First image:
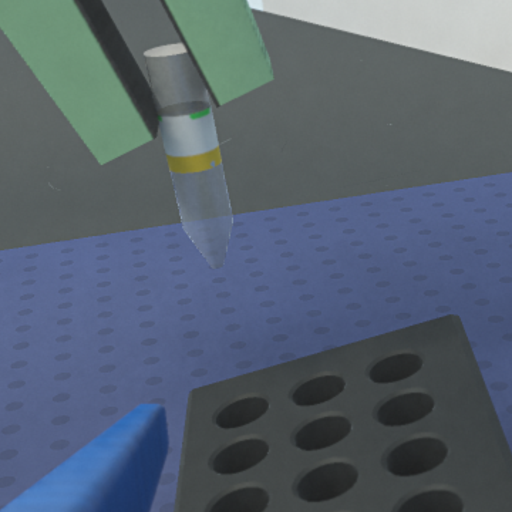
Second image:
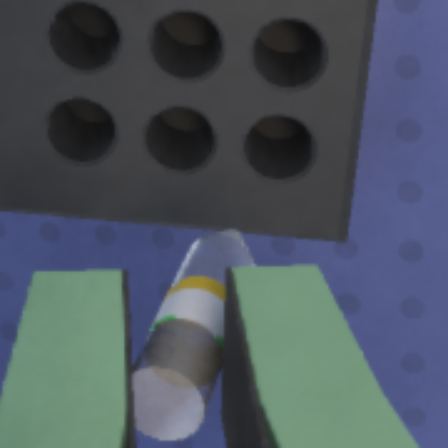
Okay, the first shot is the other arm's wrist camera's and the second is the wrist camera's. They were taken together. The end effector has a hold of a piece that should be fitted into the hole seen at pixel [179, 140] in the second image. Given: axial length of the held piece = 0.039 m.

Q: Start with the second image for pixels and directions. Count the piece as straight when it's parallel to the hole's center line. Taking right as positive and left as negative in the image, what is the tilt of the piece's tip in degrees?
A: 9°

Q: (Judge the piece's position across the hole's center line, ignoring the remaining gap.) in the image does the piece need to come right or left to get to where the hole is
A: left

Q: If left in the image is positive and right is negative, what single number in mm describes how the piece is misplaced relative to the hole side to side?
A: -10.0 mm
